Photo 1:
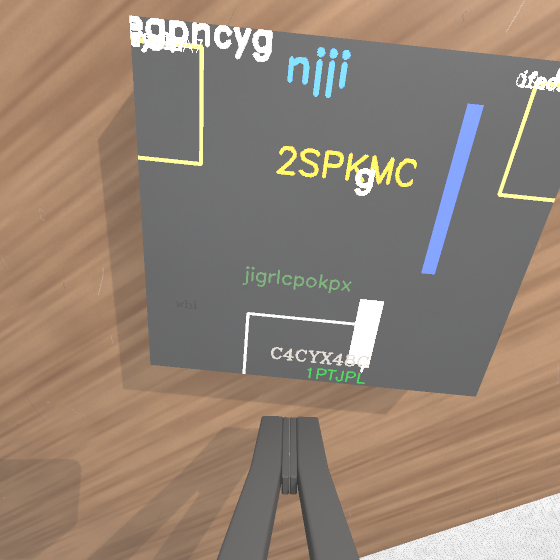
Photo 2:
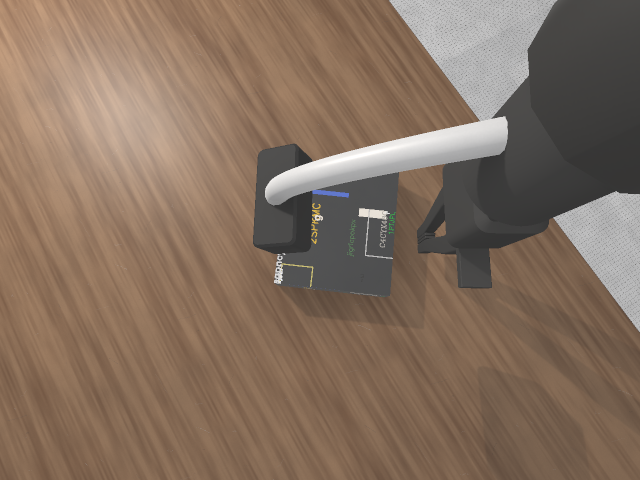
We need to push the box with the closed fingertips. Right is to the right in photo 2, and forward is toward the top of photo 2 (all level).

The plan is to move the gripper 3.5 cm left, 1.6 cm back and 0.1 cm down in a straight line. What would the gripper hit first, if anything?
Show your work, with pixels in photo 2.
Path of the gripper's tip: (422, 241) to (384, 258)
Height above the table: 2.5 cm to 2.3 cm
After 2.5 cm, a finger hits the box at (393, 240).
Answer: The box
